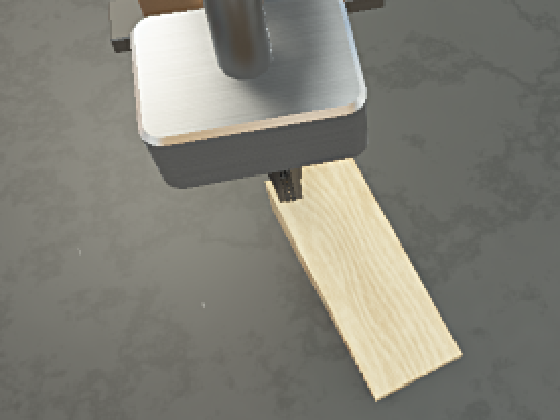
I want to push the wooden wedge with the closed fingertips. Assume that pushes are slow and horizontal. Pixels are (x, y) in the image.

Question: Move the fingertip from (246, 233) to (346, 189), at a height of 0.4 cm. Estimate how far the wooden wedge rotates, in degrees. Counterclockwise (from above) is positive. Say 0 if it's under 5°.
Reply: -37
